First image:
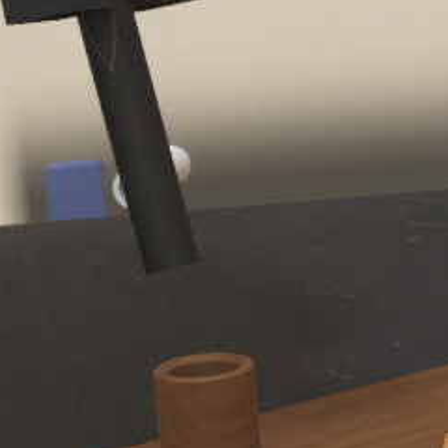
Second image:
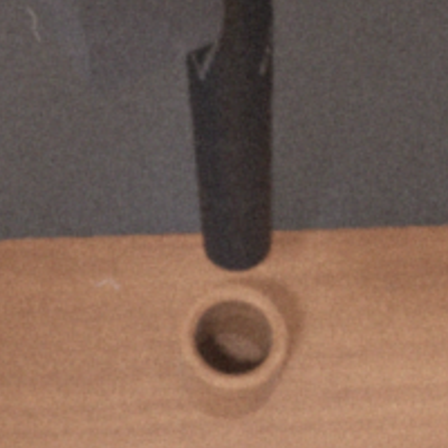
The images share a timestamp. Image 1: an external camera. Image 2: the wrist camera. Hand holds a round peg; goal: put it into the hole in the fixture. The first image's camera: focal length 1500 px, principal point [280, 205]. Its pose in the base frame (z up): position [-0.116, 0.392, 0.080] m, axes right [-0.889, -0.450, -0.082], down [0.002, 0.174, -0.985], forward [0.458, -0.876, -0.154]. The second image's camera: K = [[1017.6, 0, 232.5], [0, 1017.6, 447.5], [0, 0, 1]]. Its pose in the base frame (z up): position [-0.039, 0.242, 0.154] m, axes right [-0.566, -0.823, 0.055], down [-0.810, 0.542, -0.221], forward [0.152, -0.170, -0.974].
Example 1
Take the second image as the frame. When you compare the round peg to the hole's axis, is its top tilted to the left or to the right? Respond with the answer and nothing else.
left
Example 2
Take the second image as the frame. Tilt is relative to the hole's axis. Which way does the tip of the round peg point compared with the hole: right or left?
Right
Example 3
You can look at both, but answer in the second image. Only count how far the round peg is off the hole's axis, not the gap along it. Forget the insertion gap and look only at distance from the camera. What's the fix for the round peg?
Move it toward the camera.
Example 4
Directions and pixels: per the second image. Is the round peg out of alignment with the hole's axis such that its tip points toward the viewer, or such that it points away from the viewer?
toward
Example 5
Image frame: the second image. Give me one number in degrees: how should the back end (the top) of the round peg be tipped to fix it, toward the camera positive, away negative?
+12°
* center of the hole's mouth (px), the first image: [203, 365]
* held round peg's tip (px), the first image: [172, 268]
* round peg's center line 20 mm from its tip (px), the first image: [138, 137]
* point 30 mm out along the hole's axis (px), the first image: [184, 161]
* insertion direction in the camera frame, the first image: [0.08, 0.98, 0.15]
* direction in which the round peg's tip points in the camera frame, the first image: [0.26, 0.97, 0.00]
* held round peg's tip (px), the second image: [237, 243]
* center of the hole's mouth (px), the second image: [234, 335]
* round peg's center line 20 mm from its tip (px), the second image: [232, 126]
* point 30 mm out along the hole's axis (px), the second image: [250, 240]
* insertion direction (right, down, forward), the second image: [-0.06, 0.22, 0.97]
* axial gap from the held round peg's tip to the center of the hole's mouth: 14 mm
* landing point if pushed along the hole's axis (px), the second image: [231, 285]
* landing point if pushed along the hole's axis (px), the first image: [181, 357]
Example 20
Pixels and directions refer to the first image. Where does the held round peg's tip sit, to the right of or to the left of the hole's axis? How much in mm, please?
3 mm left
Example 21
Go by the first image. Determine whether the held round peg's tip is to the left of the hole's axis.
yes
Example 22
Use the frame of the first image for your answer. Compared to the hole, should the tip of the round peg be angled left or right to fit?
Left.
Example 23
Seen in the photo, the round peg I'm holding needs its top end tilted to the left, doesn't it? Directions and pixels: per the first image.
No
